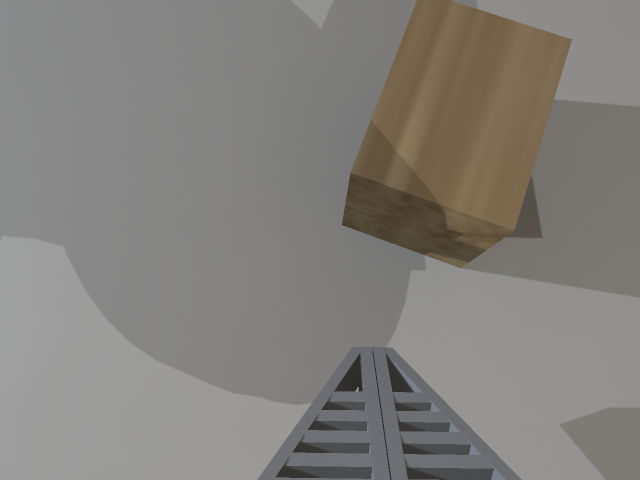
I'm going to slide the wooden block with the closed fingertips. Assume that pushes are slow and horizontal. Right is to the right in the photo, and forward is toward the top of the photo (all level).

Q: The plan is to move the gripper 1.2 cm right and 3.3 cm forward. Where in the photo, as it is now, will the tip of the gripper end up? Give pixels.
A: (425, 197)

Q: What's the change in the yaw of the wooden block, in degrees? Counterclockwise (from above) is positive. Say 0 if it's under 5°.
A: 0
